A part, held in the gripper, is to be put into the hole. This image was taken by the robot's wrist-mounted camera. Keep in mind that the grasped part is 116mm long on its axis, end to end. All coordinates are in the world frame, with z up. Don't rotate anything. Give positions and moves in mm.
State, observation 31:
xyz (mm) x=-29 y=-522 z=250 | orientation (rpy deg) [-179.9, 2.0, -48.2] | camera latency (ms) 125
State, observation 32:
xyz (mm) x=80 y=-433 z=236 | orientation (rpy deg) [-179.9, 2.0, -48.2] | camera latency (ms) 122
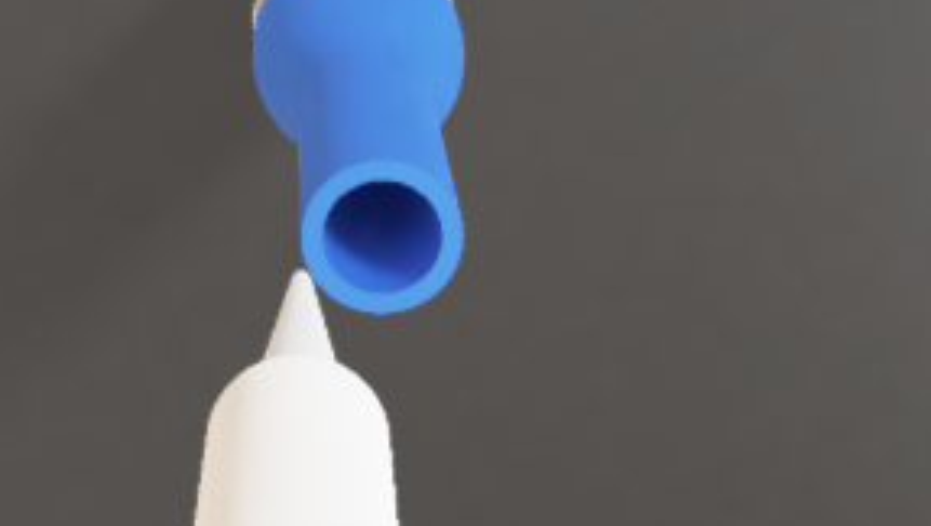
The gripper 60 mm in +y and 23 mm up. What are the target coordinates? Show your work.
Now at x=80 y=-433 z=236
Move by x=0 y=60 z=23
x: 80 + 0 = 80
y: -433 + 60 = -373
z: 236 + 23 = 259
Answer: x=80 y=-373 z=259
